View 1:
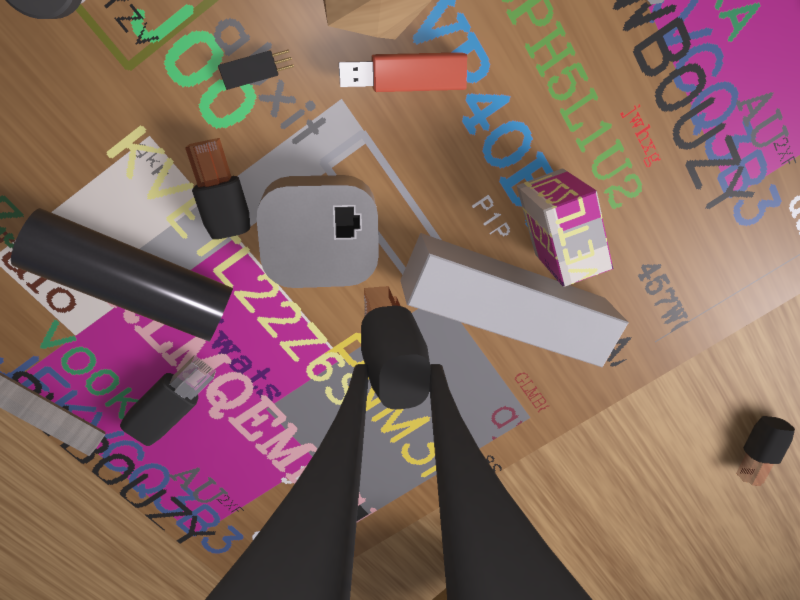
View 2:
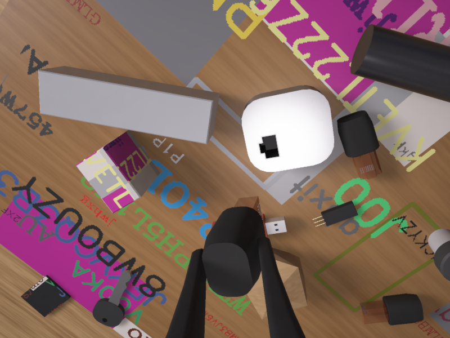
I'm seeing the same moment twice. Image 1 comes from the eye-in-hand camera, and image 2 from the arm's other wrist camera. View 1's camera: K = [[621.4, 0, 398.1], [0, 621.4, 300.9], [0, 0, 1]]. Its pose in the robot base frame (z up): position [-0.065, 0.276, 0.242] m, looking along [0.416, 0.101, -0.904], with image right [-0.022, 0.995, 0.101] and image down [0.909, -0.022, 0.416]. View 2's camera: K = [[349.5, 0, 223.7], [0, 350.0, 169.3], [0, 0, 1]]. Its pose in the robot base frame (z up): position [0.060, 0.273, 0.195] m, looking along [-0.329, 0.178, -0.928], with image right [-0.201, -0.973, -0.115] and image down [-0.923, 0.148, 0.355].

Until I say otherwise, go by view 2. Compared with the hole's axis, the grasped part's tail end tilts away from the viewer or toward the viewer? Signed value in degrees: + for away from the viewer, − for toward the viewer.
-4
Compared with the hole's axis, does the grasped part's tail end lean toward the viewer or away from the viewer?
toward
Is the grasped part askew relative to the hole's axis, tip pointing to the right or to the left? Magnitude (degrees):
8° right
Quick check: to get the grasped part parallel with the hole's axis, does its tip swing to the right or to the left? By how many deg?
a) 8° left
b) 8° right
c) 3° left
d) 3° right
a
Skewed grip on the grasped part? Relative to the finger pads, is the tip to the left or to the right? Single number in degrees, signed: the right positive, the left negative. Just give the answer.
12
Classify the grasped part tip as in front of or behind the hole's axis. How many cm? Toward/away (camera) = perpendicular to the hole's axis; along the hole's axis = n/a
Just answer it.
0.08 cm behind
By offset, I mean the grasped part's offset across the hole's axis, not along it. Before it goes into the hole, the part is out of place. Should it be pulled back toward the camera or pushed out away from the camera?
Pulled back
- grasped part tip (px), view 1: [376, 305]
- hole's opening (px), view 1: [344, 222]
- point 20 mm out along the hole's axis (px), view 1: [346, 239]
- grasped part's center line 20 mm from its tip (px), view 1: [391, 345]
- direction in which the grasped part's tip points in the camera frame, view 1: [-0.22, -0.49, 0.85]
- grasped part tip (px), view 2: [251, 212]
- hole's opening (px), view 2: [270, 146]
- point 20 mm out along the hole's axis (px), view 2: [270, 159]
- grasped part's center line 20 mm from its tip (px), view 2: [239, 241]
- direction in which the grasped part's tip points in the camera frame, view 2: [0.25, -0.29, 0.93]
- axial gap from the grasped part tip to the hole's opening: 7.33 cm
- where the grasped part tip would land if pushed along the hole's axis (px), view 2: [257, 148]
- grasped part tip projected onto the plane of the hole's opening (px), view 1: [362, 223]
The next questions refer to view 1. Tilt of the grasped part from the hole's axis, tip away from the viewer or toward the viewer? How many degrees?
6° toward
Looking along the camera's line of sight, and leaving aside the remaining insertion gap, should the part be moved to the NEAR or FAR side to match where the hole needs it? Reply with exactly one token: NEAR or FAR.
NEAR
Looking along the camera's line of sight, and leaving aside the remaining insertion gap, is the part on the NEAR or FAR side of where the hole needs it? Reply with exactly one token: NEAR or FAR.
FAR
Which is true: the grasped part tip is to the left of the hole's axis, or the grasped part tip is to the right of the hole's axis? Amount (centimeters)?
0.67 cm right
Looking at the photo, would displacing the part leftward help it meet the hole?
Yes
